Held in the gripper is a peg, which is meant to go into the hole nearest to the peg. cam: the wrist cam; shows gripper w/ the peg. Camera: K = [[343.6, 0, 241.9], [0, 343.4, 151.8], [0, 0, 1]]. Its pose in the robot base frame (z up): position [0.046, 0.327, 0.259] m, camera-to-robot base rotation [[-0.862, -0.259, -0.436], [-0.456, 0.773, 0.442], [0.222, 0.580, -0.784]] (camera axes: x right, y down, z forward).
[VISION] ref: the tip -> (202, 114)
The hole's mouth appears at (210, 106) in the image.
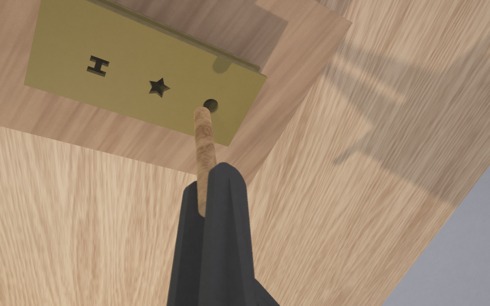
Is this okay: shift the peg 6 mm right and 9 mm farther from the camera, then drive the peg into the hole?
Not yet. Tilt the peg's back end 4 deg right and 3 deg farther from the camera, pivoting on its tip. Then make that move, and guide it straight in.

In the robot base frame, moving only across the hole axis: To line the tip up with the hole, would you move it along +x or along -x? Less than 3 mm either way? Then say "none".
-x

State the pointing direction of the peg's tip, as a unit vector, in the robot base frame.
[-0.10, 0.00, -1.00]

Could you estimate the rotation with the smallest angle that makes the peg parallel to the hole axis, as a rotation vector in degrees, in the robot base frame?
[0, -5, 0]

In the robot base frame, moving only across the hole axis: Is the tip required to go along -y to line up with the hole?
no
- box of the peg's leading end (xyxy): [193, 106, 210, 121]
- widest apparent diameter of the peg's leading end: 16 px
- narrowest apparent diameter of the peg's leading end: 14 px
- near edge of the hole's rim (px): (209, 99)
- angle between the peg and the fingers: 15 deg
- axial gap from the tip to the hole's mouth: 21 mm
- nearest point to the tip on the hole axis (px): (216, 123)
